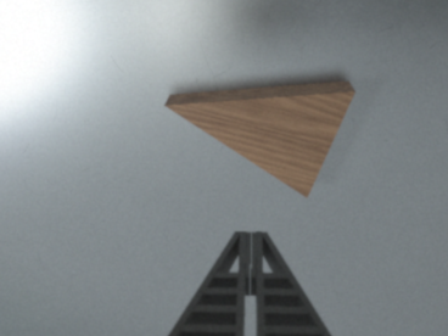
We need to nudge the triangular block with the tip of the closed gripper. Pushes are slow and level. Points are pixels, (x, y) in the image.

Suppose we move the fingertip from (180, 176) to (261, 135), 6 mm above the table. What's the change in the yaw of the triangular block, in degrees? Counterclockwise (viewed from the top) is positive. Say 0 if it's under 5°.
0

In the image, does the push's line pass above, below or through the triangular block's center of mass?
Through it

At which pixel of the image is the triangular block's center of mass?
(275, 128)

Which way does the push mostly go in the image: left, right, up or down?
right
